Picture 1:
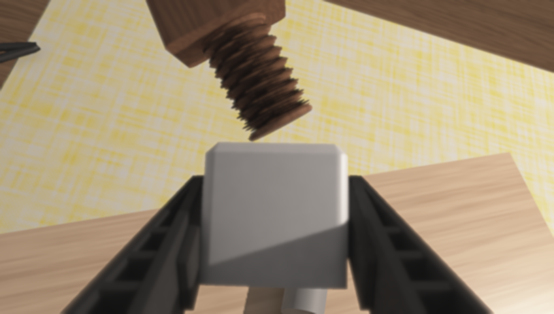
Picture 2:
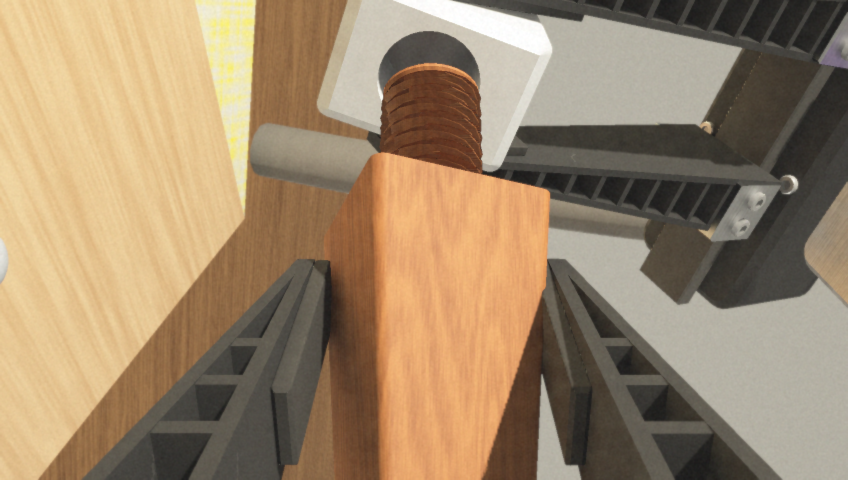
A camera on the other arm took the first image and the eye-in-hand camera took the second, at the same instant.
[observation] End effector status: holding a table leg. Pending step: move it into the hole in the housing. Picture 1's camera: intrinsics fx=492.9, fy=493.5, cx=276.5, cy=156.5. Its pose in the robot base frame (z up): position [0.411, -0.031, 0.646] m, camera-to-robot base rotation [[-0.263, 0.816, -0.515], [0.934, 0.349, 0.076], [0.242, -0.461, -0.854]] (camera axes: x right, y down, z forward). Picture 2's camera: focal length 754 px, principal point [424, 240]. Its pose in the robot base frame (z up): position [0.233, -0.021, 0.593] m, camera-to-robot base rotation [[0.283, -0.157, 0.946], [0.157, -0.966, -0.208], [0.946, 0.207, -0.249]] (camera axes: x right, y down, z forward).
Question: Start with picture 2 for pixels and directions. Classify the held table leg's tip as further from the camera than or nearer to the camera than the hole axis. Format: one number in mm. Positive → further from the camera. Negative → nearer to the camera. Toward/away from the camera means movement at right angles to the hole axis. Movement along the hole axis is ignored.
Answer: -0.4
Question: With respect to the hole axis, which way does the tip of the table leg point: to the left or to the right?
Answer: left
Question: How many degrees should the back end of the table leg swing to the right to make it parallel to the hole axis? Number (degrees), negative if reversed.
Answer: -2.2
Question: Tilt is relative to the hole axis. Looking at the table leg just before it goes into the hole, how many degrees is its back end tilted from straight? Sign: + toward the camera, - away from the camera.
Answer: -31.3°
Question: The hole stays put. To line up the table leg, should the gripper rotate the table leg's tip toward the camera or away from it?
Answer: Rotate the tip 31.3° away from the camera.
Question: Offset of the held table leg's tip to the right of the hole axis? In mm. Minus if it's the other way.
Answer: 0.5
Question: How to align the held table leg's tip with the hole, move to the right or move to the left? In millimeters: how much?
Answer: 0.5 mm left
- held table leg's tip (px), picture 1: [281, 125]
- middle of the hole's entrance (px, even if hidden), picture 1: [278, 158]
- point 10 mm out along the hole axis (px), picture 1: [279, 113]
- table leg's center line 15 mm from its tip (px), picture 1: [249, 64]
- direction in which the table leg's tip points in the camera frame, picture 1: [0.47, 0.88, 0.01]
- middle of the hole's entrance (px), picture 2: [428, 82]
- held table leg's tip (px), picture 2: [431, 94]
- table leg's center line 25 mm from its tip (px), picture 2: [431, 230]
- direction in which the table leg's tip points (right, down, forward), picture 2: [0.00, -0.88, 0.48]
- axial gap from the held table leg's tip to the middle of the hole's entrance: 7.2 mm
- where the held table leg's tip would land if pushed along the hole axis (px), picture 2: [431, 80]
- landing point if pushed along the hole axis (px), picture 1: [281, 158]
